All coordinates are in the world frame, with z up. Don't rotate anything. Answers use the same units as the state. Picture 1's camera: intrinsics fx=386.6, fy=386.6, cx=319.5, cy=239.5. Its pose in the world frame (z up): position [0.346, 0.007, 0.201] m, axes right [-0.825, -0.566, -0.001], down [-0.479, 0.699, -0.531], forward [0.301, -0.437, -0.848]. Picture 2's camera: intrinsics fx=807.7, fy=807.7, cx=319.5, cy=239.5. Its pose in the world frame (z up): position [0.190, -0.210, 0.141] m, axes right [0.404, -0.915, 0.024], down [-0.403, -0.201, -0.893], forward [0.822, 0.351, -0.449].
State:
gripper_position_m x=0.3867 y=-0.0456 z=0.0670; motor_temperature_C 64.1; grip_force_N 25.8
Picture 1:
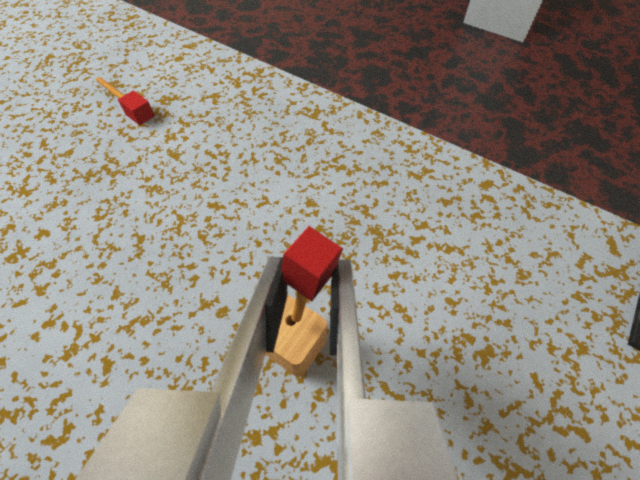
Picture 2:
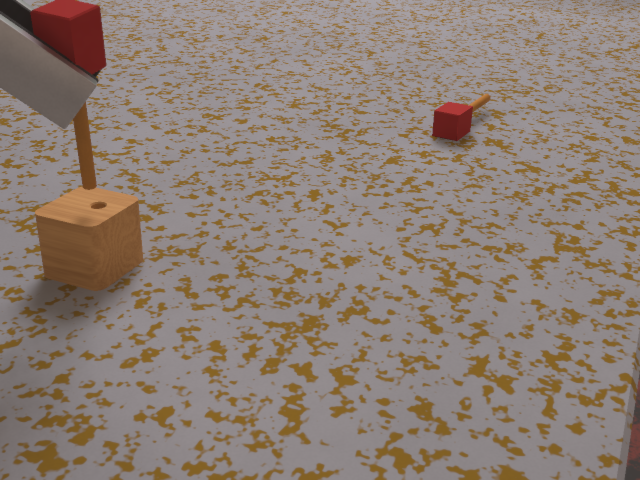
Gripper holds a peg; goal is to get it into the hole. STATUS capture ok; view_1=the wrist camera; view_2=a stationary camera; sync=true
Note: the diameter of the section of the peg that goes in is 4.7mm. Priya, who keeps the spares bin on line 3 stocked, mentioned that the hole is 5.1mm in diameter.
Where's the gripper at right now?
x=0.3867 y=-0.0456 z=0.0670
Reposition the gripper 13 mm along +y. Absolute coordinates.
x=0.3867 y=-0.0326 z=0.0670
